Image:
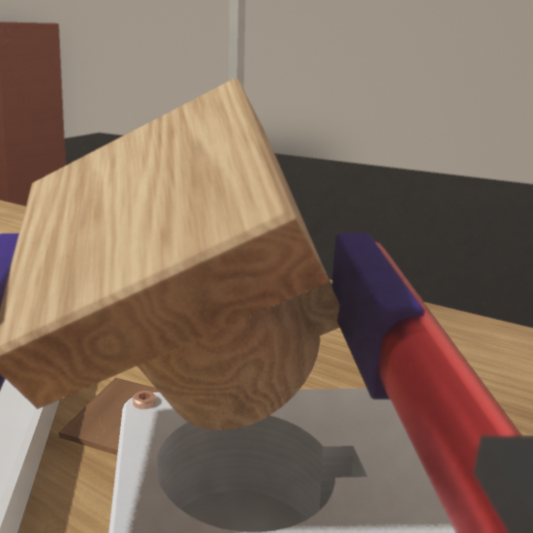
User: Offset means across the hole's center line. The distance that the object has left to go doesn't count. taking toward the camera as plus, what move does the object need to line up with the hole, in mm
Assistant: +11.2 mm
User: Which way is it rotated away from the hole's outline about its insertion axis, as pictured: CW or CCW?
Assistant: CW
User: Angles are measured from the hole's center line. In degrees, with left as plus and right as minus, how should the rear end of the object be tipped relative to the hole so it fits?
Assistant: -25°
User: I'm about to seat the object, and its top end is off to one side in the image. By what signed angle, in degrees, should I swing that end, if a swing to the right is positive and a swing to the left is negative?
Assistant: 25°
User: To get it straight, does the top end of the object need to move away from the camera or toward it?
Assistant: Away
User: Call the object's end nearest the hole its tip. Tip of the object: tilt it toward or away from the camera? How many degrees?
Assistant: Toward, 23°
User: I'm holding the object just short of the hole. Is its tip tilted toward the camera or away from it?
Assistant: Away from the camera.
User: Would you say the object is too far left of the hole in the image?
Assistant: Yes
